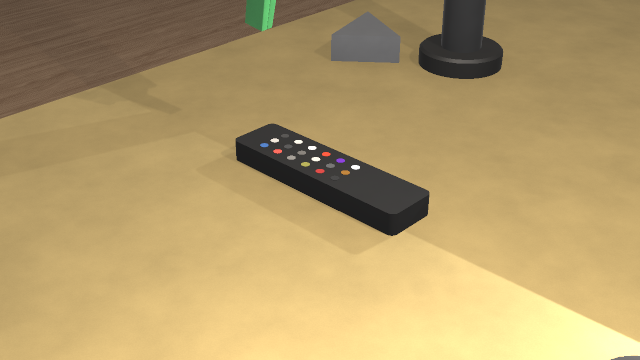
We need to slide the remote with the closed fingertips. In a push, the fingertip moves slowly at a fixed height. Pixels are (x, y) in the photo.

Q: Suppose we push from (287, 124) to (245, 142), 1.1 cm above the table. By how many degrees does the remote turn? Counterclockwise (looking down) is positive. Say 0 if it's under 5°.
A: 18
